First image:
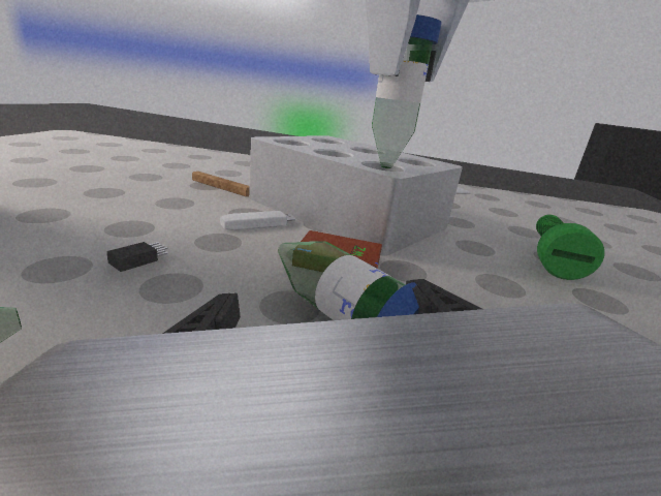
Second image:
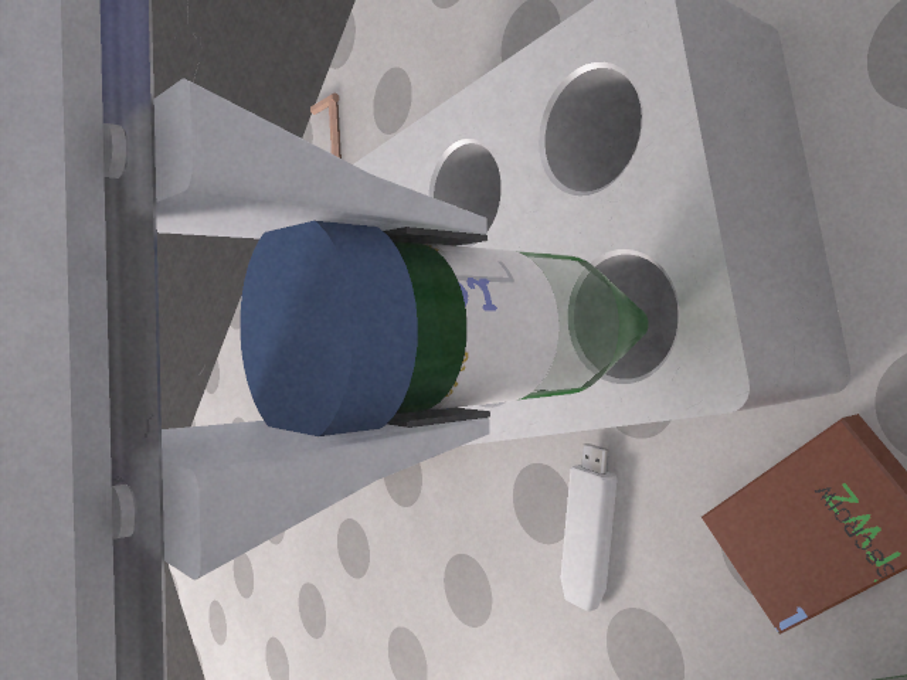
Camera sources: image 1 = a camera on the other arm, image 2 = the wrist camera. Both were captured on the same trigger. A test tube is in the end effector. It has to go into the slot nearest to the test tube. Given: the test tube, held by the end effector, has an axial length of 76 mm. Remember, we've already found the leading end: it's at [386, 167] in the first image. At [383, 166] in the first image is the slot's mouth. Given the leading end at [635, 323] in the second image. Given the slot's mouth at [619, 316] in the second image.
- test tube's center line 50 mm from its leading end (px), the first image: [402, 75]
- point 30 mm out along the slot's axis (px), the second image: [516, 317]
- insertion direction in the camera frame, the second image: [0.75, -0.02, 0.66]
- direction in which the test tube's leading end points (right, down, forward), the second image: [0.75, -0.02, 0.66]
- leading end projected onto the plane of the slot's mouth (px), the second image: [635, 323]
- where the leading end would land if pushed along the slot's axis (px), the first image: [386, 167]
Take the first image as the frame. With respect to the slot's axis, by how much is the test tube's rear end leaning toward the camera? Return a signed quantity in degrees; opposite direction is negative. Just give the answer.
0.0
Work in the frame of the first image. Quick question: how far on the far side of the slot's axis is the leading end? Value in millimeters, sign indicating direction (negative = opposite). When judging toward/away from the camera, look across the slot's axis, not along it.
-3.6
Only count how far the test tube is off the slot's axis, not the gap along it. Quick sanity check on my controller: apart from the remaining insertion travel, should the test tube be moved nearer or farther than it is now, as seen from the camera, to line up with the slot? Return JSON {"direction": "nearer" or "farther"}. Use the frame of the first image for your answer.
{"direction": "farther"}
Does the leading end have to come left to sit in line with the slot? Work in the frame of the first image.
yes
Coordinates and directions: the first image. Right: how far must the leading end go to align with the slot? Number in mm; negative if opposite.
-1.8
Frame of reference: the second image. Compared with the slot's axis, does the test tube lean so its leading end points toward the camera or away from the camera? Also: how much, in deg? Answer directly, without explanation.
toward, 0.1°
